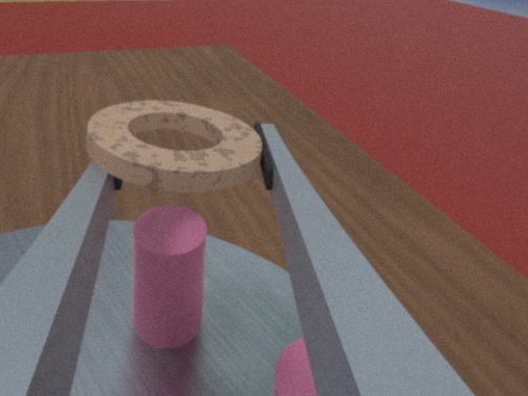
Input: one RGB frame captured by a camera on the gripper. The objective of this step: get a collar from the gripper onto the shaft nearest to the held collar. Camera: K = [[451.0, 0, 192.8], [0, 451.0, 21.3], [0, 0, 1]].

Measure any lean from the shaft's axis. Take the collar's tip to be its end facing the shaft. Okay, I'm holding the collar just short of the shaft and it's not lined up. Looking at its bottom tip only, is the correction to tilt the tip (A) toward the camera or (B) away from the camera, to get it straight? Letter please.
B
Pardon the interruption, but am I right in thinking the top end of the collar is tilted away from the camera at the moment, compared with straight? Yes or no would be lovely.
Yes
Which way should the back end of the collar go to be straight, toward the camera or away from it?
Toward the camera, by 5°.
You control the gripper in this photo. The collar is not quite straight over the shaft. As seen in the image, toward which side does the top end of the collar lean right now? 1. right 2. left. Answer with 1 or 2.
1
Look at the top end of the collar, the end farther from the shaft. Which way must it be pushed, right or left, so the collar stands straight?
Left
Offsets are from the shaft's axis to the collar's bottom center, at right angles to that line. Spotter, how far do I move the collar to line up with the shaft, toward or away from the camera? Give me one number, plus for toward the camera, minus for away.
-5.0 mm
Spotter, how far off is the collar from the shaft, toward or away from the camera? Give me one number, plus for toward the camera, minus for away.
+5.0 mm
